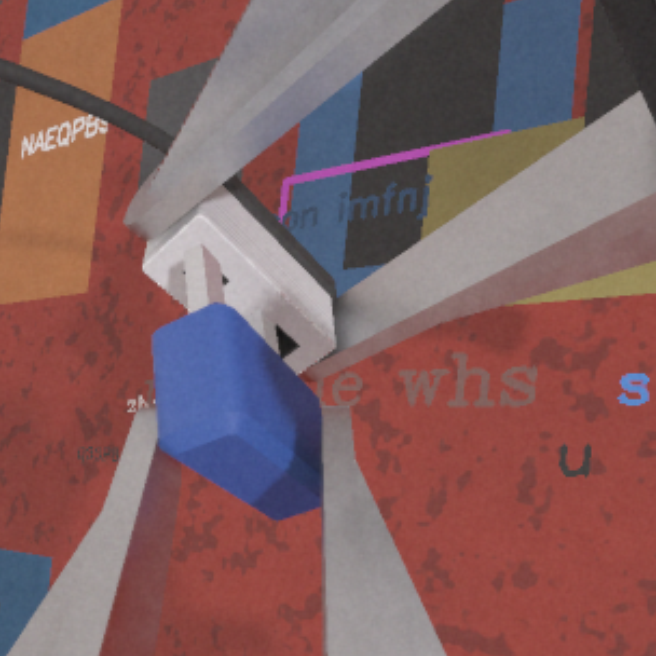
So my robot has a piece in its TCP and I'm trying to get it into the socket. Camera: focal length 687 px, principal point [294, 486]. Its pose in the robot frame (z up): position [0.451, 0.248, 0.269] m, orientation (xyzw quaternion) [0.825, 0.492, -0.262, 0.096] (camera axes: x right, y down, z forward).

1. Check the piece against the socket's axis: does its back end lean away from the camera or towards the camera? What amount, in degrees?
15 degrees away
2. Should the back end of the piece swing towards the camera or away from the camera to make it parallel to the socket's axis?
towards
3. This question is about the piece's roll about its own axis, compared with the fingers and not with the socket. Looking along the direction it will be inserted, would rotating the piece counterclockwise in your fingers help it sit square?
No
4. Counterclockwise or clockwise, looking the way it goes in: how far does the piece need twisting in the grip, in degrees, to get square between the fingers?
clockwise, 25 degrees
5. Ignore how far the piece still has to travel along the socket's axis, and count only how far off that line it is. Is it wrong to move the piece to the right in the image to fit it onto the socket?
No
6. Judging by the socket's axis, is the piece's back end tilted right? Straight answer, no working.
yes
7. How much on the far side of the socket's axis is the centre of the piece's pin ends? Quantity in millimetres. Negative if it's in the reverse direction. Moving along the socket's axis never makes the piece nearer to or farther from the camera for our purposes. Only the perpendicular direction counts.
-7.7
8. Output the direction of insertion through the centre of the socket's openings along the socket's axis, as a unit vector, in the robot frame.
[-0.88, 0.08, -0.47]
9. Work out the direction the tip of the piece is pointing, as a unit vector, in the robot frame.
[-0.97, 0.16, -0.20]
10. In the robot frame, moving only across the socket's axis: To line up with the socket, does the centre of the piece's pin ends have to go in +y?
no
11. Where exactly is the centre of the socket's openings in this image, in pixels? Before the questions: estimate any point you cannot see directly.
[244, 310]
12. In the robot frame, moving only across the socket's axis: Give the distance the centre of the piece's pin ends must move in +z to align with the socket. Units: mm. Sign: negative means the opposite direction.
-6.5
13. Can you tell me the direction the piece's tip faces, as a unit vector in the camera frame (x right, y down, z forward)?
[-0.14, -0.89, 0.43]
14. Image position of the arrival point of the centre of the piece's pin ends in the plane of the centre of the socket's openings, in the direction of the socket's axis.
[233, 277]
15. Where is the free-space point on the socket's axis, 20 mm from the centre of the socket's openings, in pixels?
[242, 371]
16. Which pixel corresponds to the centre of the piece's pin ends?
[232, 289]
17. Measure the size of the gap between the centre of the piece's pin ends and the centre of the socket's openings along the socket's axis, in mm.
4.4
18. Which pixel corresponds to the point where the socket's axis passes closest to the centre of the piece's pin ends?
[243, 323]
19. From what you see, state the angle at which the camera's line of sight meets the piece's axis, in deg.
48
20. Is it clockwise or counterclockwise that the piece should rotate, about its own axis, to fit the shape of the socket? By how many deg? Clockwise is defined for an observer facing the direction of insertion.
13 degrees counterclockwise
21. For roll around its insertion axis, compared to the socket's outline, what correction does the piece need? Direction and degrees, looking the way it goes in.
Counterclockwise 13°
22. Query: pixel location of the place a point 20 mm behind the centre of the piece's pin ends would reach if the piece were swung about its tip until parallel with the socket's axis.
[229, 352]
